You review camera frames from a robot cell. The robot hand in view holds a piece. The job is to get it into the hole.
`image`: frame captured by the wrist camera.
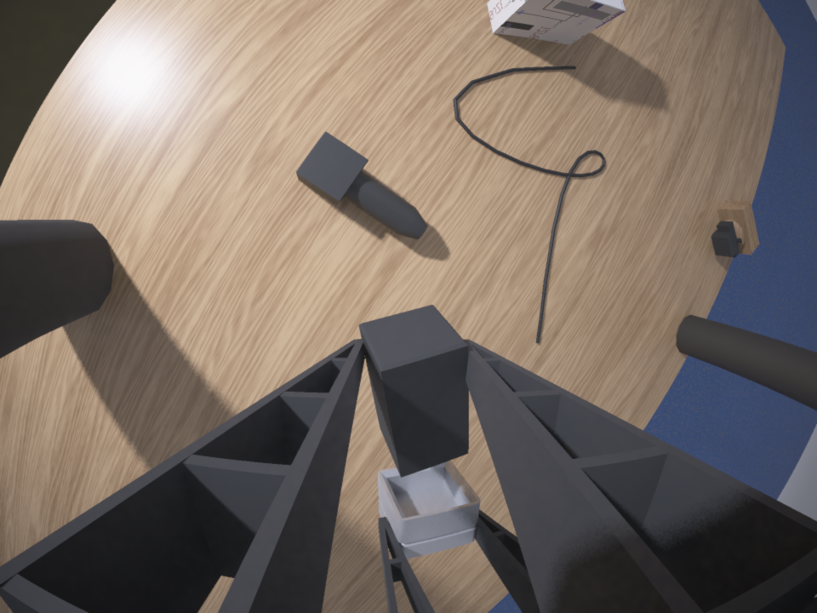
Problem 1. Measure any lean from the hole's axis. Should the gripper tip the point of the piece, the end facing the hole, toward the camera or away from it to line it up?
Toward the camera

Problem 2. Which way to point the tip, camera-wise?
Toward the camera.

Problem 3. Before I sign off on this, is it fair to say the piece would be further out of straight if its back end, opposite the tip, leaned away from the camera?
No

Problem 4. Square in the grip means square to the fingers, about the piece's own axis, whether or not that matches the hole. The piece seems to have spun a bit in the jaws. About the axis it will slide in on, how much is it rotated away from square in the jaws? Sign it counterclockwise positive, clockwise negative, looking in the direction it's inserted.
18°

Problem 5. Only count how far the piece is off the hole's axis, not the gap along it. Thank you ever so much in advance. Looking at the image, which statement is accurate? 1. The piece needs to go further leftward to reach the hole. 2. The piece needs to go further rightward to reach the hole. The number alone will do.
2

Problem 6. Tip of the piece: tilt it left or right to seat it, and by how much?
Left by 5°

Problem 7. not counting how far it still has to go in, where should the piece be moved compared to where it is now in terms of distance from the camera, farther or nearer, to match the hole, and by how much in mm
farther, 1 mm

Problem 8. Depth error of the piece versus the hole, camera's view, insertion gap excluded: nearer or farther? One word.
nearer
